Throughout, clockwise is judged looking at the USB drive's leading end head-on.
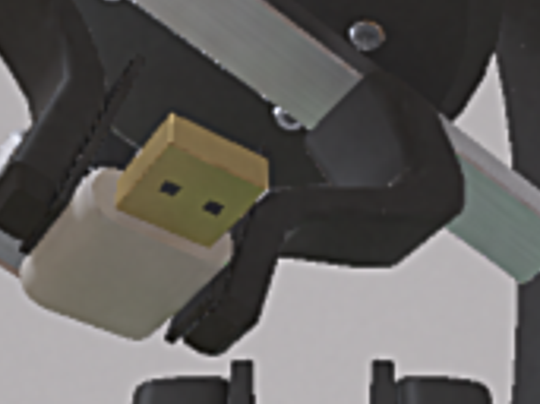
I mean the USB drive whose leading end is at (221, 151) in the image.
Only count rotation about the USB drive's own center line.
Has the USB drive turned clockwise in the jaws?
no
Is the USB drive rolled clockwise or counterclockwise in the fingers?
counterclockwise
